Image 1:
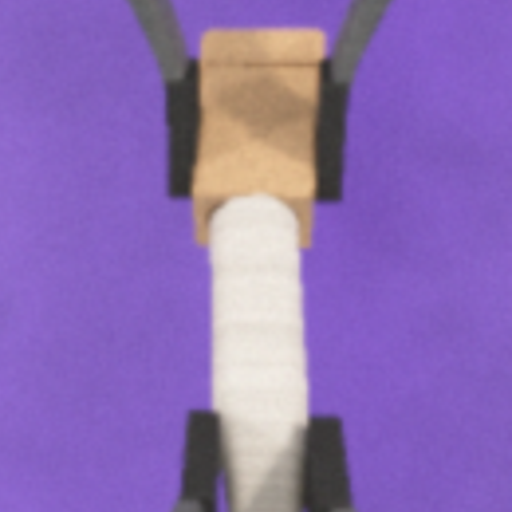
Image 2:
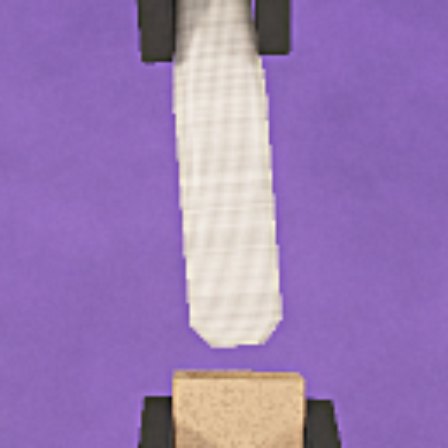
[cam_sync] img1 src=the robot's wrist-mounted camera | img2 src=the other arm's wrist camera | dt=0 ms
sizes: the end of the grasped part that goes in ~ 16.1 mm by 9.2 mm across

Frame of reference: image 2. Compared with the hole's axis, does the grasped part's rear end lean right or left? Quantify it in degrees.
Left, 5°

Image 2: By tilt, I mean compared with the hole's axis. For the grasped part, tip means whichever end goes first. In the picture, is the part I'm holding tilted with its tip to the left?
No

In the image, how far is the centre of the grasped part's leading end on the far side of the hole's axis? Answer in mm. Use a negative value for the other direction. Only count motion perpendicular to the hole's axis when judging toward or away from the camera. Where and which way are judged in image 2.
-13.9

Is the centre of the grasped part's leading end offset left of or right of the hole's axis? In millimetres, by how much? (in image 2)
0.0 mm
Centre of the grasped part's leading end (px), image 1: (252, 205)
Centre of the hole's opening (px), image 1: (252, 222)
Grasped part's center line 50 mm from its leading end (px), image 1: (261, 433)
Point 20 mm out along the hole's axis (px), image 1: (247, 302)
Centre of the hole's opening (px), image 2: (237, 375)
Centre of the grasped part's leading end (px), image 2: (237, 344)
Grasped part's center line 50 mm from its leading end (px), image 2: (217, 61)
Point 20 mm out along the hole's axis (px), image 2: (238, 270)
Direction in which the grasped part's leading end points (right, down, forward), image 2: [0.08, 1.00, 0.04]
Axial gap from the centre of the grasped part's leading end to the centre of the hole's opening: 6.9 mm
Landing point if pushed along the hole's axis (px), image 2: (236, 382)
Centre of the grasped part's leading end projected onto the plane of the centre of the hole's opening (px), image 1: (254, 177)
